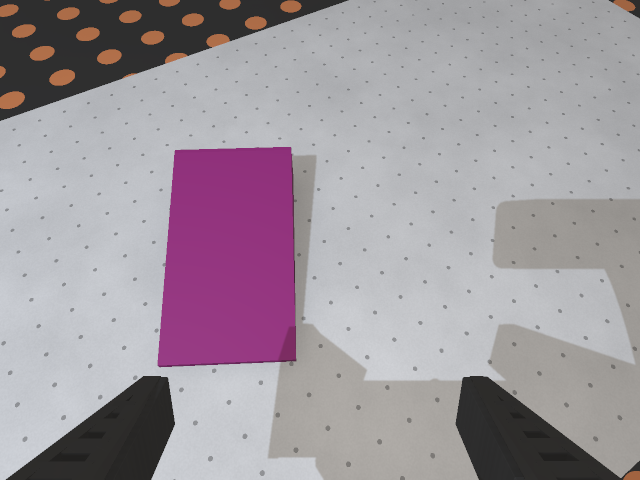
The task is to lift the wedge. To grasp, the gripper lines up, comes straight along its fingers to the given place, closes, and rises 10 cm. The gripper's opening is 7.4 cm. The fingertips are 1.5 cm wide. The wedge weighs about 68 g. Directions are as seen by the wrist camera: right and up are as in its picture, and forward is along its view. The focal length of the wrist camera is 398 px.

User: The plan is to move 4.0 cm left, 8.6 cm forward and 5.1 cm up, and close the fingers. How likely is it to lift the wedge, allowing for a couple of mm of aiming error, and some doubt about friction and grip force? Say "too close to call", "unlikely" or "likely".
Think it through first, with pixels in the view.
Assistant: Open fingertips: [154, 220] and [310, 220]
Their height above the table: 1.1 cm
Way in: clear.
The fingers overlap it by 1.3 cm from their tips.
Width at the pads: 5.6 cm
Once gripped, the pads press on it head-on.
Weight: about 68 g
Center of mass: [234, 228]
The pads can hold that.
Answer: likely

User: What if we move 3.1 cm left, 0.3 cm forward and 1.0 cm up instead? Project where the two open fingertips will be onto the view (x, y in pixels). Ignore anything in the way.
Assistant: [58, 356] and [337, 356]

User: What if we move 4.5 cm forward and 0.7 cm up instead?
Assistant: [217, 332] and [416, 332]

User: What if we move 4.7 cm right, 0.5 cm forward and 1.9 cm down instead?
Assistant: [353, 463] and [624, 463]

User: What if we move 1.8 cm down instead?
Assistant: [172, 469] and [458, 469]

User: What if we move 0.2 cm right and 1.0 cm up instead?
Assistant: [178, 359] and [464, 360]

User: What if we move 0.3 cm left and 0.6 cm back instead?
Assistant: [151, 410] and [456, 410]

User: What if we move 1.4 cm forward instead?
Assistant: [190, 381] and [441, 381]

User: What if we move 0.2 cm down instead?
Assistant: [172, 409] and [458, 409]
